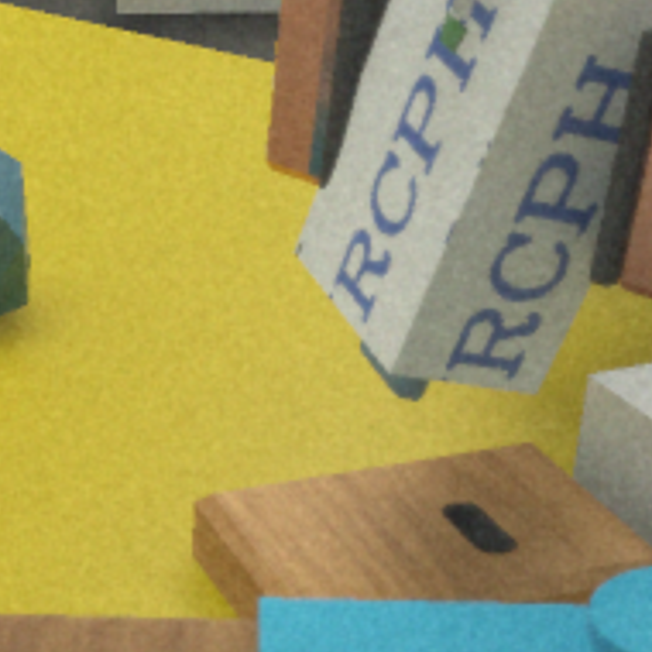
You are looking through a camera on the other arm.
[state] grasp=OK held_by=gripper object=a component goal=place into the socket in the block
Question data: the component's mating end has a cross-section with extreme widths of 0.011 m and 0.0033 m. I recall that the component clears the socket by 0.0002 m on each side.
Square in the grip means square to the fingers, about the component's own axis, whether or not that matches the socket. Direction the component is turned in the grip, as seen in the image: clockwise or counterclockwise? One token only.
clockwise
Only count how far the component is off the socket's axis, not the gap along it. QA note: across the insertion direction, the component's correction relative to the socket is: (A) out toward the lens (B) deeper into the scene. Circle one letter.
B
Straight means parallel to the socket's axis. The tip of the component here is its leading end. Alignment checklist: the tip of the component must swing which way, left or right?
right
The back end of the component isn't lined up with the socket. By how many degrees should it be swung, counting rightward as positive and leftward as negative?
-18°
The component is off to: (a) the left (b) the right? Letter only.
a
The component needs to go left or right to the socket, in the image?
Right
